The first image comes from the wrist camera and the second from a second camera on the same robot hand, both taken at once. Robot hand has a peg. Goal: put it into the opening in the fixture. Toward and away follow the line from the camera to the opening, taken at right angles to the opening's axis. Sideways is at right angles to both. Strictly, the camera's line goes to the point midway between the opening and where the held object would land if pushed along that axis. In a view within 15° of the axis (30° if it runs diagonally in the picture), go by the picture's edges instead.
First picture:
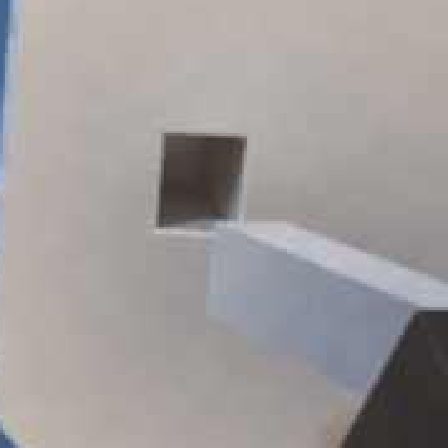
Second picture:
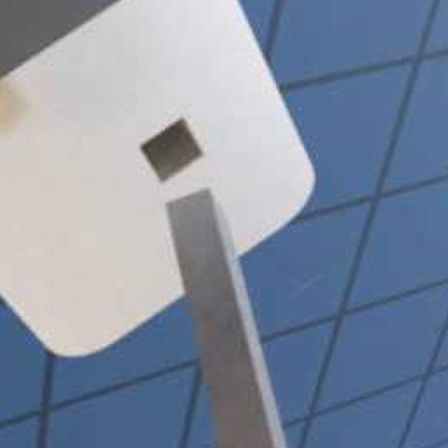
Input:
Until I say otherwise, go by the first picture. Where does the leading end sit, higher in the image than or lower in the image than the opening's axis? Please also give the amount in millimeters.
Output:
Lower, 4.9 mm
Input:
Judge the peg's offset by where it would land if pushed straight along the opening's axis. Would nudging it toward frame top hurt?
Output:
No
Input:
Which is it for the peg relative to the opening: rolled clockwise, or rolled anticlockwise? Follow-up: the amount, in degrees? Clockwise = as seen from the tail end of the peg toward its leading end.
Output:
0°
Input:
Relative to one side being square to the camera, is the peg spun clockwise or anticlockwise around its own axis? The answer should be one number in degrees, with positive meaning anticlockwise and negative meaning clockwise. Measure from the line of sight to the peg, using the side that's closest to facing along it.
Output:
23
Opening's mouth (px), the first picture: (201,184)
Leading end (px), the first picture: (245,268)
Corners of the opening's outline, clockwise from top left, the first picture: (164,133), (248,137), (237,235), (155,229)
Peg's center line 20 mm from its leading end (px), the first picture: (368,323)
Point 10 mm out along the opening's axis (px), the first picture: (214,202)
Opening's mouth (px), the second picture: (172,151)
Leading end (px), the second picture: (196,211)
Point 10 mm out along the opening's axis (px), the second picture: (205,196)
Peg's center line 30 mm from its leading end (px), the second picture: (246,420)
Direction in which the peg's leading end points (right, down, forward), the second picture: [-0.17, -0.71, 0.68]
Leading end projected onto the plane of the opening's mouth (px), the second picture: (146,141)
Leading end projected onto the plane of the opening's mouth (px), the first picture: (223,235)
